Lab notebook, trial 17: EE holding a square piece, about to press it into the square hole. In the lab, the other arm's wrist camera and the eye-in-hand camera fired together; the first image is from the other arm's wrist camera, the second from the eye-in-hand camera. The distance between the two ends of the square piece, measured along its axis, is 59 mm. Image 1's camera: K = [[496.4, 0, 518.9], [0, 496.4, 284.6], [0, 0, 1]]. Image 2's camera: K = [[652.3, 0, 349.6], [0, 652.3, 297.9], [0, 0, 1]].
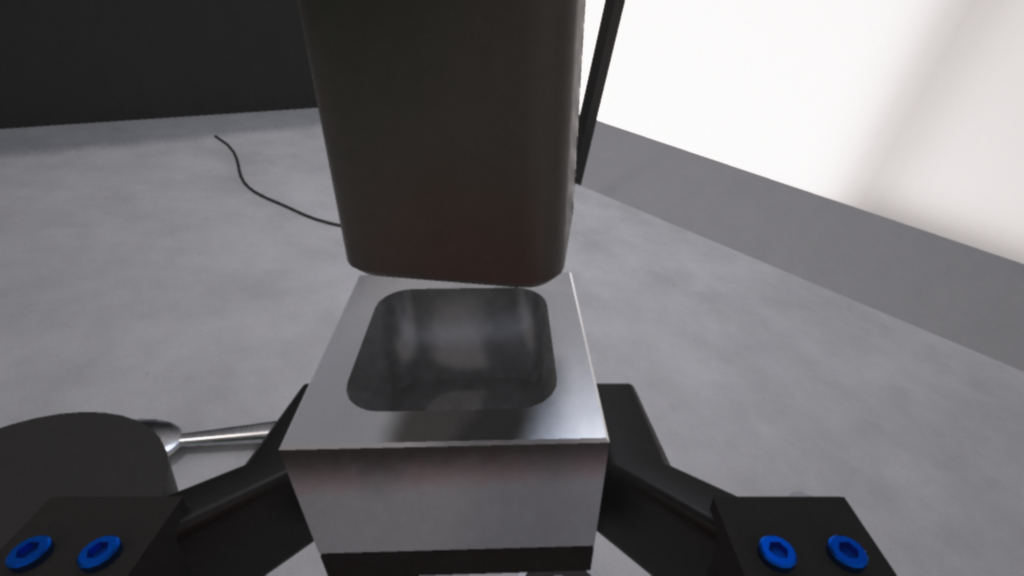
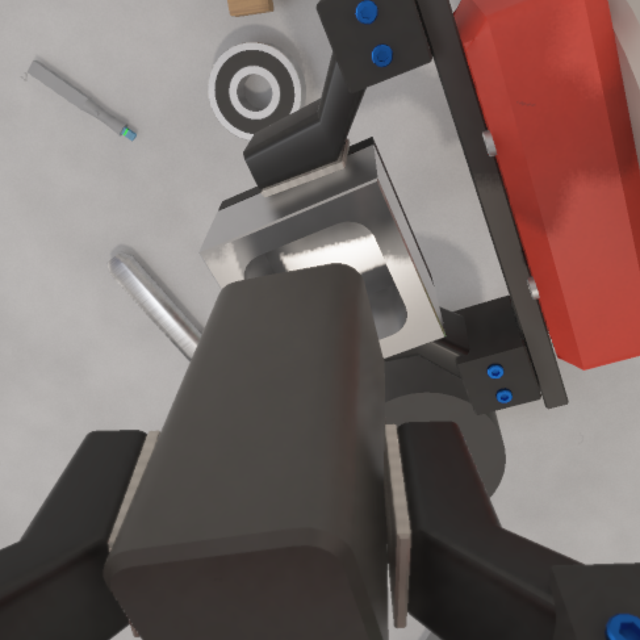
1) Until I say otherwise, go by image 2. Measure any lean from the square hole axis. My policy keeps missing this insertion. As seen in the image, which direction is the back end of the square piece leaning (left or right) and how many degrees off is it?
Left, 2 degrees

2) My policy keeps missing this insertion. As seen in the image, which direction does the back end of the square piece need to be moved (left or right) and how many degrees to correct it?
Right, 2 degrees

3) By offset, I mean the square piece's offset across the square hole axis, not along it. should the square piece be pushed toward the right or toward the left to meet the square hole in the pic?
toward the right

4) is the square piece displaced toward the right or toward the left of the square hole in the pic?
toward the left

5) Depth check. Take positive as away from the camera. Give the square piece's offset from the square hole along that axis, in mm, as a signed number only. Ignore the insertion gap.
-0.9

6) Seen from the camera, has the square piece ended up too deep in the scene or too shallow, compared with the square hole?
Too shallow

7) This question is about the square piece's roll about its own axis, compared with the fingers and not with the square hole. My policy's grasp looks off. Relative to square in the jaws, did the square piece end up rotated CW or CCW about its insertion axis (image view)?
CCW

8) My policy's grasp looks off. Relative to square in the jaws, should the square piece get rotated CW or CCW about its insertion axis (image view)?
CW

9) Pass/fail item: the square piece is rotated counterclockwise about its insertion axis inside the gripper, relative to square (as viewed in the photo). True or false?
True

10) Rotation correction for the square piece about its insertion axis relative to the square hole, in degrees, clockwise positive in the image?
-11

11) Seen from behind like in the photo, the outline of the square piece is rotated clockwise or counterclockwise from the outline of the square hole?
clockwise
